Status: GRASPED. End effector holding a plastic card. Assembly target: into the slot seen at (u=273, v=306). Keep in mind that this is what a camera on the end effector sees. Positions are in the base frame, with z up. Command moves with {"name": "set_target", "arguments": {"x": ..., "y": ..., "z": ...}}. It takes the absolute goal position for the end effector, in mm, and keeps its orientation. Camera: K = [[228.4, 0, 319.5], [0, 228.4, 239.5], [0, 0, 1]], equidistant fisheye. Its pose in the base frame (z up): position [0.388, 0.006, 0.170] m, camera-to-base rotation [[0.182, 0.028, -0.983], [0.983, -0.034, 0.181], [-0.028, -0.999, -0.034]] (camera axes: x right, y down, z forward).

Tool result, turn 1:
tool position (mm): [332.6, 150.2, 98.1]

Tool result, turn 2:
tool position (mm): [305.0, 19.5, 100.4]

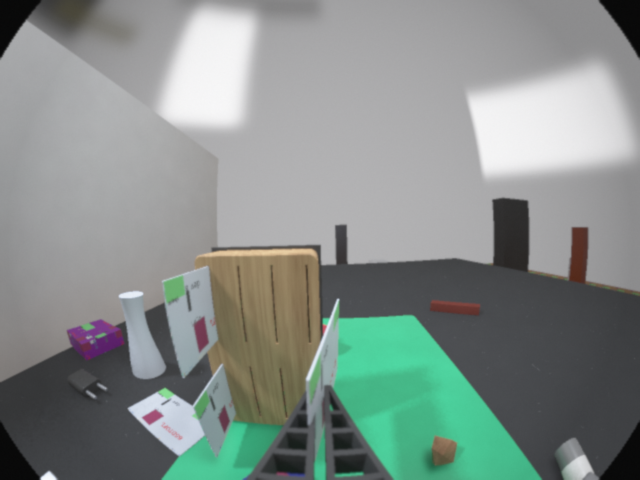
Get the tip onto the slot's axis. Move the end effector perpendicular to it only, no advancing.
{"name": "set_target", "arguments": {"x": 298.4, "y": -21.2, "z": 122.8}}
